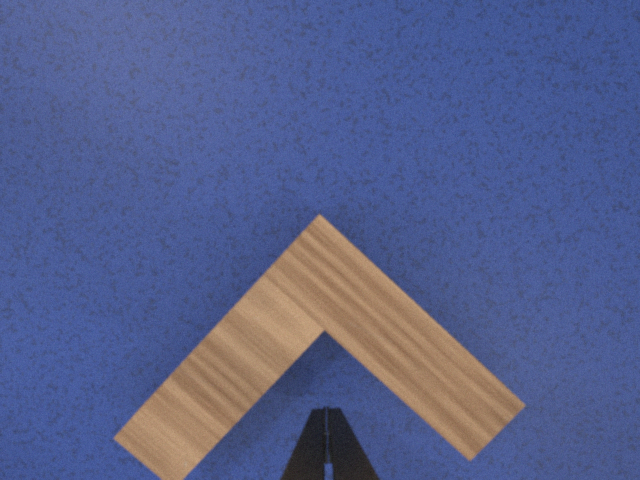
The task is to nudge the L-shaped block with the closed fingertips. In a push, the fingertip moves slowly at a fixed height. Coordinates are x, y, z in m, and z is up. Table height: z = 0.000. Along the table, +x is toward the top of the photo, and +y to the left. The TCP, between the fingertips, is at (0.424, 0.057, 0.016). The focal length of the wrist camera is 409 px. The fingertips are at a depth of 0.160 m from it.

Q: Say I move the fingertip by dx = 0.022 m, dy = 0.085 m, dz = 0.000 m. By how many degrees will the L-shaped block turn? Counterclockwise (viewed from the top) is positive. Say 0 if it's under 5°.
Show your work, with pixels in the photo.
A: The push goes from (326, 419) to (104, 364).
In the photo, it goes mostly left.
The center of mass is at (316, 349). Projected to the push's height, it's at (316, 354).
The push's line passes below the center of mass.
Pushing left, below the center of mass, turns it clockwise.
Answer: -32

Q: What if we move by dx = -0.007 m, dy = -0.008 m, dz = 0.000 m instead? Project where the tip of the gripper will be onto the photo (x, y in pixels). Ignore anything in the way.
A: (346, 436)
